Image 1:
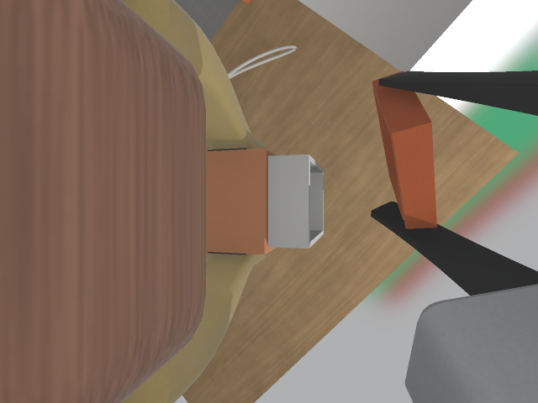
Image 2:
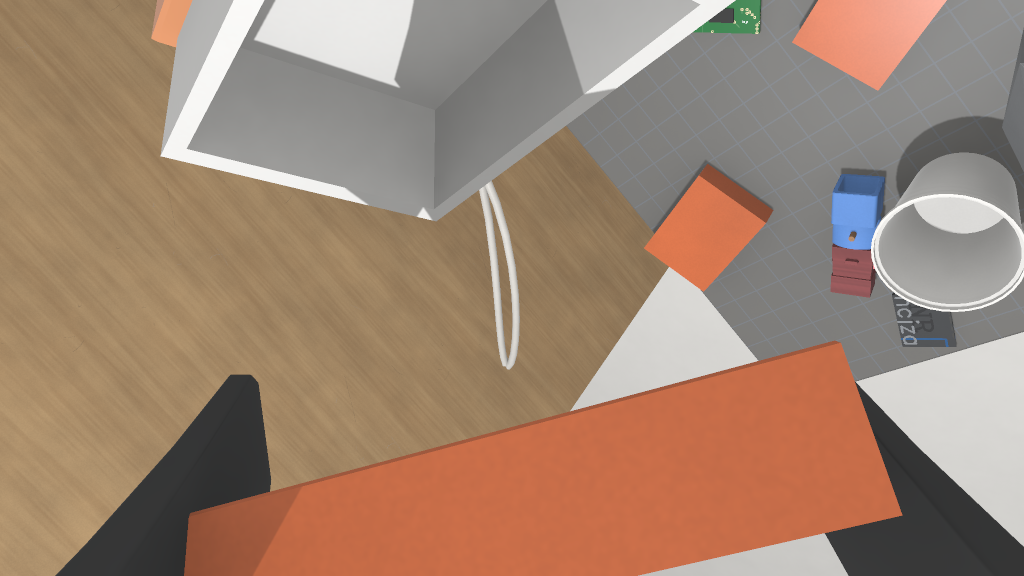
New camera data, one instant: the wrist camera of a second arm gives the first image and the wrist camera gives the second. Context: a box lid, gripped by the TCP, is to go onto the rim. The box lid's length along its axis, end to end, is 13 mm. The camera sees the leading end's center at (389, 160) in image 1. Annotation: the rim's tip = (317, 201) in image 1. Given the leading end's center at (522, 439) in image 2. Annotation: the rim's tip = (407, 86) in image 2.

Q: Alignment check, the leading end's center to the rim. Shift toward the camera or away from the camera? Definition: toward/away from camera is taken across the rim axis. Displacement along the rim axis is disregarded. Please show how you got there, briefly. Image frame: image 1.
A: Image 1: leading end at (389, 160), rim at (317, 201)
Image 2: leading end at (522, 439), rim at (407, 86)
Let g be the gap along the axis, d the offset away from image 1's camera, and s the offset downward in image 1
s ≈ -18.2 mm
In image 1 it looks 32.5 mm out along the axis: 0.99 g + 0.12 d + 0.01 s = 32.5
In image 2 it looks 35.4 mm out along the axis: 0.83 g + 0.51 d - 0.2 s = 35.4
Solving: g = 31.7 mm, d = 10.6 mm
So: toward

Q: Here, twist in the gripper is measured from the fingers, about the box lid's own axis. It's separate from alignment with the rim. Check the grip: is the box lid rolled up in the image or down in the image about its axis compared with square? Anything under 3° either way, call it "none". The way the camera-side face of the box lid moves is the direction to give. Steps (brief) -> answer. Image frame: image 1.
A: Across its leading end, its midline runs from (380, 104) to (397, 202)
Square in the fingers, that would run from (377, 97) to (400, 211)
So it's rolled about 14° down in the image
So: down

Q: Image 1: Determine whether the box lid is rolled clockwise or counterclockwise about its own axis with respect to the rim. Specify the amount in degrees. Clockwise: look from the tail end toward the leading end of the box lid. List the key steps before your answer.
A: Across its leading end, its midline runs from (380, 104) to (397, 202)
Matched to the rim, that would run from (393, 150) to (387, 166)
So it's rolled about 43° clockwise
So: 43° clockwise

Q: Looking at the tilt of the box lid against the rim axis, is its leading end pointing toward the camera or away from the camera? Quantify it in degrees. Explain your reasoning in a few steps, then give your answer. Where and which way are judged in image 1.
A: If it were straight, the box lid would be seen about 96° from end-on
It's seen about 94° from end-on
Its tail end leans 96 - 94 = 2° toward the camera, so its leading end points away from the camera
So: 2° away
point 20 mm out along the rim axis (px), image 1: (363, 201)
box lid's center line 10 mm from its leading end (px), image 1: (413, 154)
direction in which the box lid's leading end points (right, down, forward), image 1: [-0.92, 0.22, 0.32]
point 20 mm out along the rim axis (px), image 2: (402, 280)
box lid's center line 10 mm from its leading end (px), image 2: (546, 535)
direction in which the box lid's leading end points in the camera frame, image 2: [-0.24, -0.94, 0.24]
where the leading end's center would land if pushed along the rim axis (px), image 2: (516, 171)
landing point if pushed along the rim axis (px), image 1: (319, 162)
